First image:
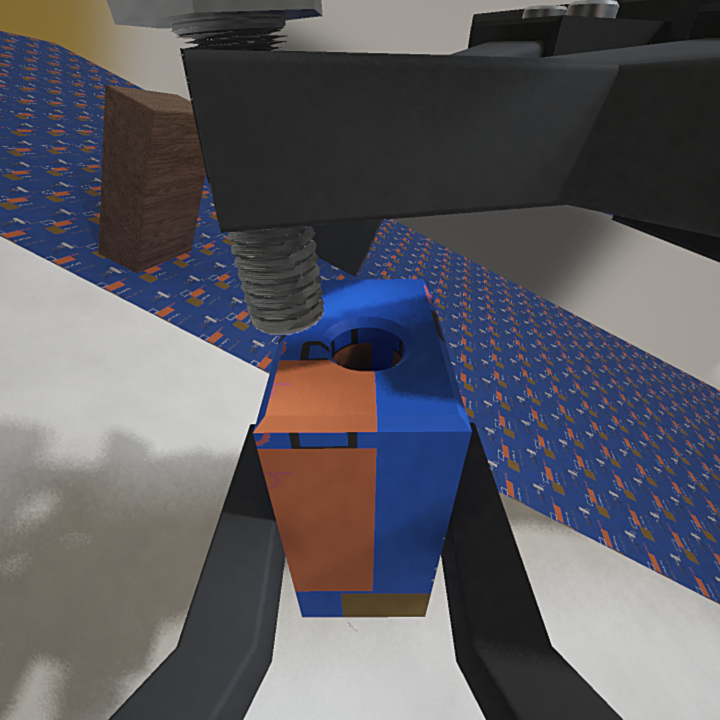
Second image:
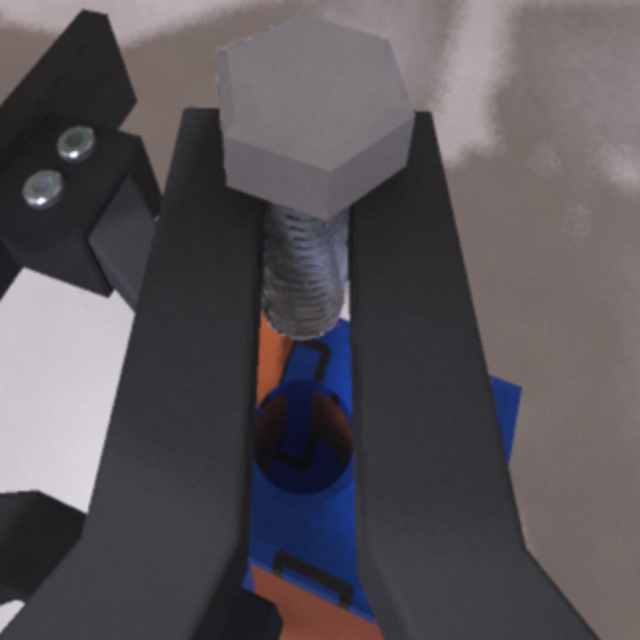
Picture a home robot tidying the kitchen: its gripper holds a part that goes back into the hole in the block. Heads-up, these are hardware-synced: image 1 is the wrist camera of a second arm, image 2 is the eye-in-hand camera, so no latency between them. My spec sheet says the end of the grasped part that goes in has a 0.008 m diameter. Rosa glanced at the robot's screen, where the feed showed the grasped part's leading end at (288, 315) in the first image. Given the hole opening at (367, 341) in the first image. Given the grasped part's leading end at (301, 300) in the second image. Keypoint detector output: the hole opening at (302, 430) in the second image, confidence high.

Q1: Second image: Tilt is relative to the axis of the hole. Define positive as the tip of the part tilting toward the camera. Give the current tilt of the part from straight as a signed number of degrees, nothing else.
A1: 3
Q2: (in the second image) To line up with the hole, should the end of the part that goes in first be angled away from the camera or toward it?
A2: away
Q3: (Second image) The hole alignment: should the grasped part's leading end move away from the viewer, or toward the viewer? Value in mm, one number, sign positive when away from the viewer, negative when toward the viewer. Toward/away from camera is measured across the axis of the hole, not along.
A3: -9.1
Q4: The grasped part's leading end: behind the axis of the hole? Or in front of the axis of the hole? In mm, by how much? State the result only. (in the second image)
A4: 9.1 mm behind
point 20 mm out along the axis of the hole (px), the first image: (367, 163)
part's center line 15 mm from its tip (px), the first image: (257, 161)
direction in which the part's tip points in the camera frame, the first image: [0.06, 0.78, 0.62]
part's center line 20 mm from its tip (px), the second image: (307, 167)
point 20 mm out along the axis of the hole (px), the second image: (305, 335)
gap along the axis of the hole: 5.9 mm
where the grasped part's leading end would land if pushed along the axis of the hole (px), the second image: (300, 327)
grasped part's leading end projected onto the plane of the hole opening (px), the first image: (294, 359)
